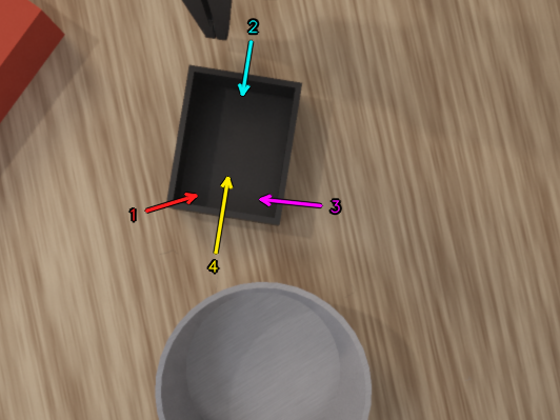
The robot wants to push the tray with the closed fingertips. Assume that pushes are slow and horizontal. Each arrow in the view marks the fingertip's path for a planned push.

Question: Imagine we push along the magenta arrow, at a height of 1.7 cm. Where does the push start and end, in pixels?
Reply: From [320, 205] to [261, 199]

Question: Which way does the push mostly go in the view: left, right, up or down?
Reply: left

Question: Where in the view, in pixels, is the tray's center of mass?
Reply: [235, 149]

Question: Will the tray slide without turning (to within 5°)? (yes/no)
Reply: no
